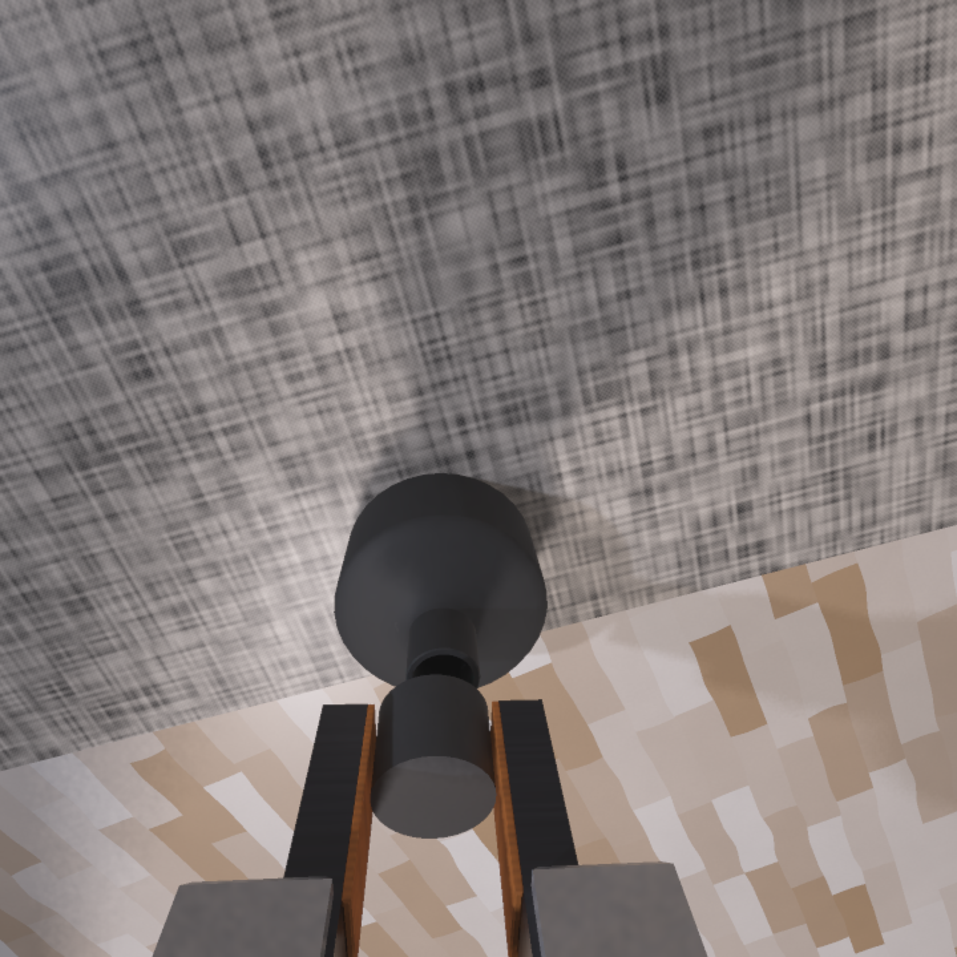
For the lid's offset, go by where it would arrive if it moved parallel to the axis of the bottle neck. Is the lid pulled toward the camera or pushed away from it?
pushed
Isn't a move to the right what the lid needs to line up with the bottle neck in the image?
Yes
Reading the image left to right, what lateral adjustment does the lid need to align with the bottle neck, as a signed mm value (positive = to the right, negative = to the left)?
+1.8 mm
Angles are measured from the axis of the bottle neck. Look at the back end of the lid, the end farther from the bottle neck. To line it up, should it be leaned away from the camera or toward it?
Toward it
